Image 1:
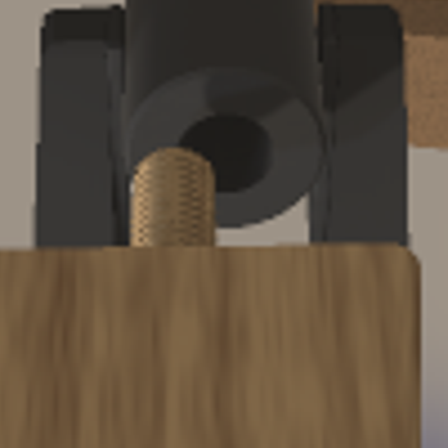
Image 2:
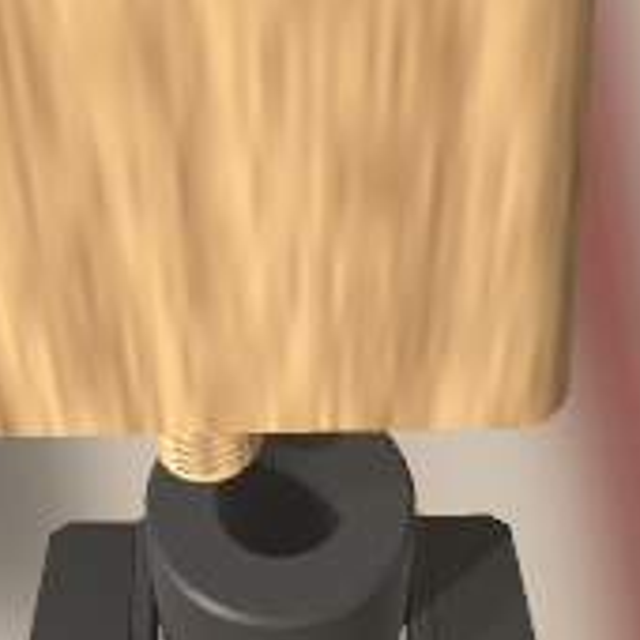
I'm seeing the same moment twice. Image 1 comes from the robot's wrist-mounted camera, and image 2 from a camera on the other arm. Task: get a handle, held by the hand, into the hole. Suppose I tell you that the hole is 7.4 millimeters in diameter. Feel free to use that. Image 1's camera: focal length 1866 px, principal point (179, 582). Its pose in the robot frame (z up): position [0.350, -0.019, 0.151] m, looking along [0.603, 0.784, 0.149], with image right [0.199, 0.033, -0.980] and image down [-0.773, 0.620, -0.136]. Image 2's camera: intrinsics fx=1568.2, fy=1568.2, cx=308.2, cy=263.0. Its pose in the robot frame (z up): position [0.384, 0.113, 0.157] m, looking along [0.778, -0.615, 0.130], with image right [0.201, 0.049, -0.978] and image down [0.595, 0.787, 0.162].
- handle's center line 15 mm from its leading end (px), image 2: (193, 265)
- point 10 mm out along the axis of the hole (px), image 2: (278, 399)
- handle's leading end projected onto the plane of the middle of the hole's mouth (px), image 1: (173, 140)
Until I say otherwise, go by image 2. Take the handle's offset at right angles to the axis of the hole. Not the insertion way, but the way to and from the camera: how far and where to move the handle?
1.5 mm closer to the camera
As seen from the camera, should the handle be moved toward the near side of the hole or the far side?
near
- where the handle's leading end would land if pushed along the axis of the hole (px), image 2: (211, 477)
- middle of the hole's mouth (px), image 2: (280, 497)
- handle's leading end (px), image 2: (207, 436)
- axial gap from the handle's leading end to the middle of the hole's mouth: 4.3 mm
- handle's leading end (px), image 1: (173, 178)
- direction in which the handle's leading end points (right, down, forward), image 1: [-0.01, -0.78, 0.62]
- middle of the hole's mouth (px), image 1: (225, 154)
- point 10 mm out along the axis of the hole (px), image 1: (228, 244)
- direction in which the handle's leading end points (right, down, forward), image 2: [-0.01, 0.62, 0.79]
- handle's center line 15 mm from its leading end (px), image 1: (175, 323)
